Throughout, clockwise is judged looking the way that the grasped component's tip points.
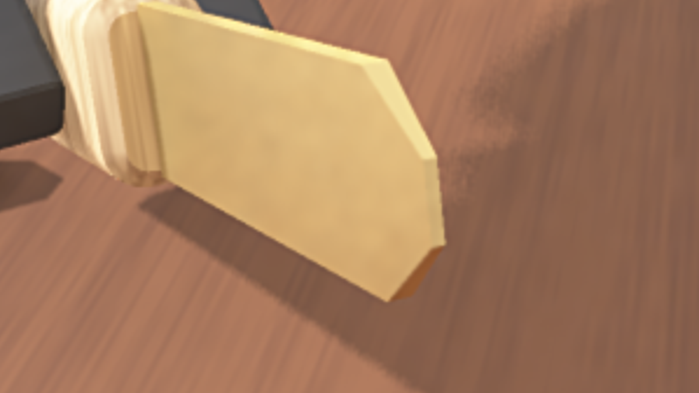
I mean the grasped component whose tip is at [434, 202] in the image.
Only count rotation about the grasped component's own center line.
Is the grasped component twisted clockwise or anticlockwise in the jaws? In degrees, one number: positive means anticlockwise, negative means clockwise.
6.6

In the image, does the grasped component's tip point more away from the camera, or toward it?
toward
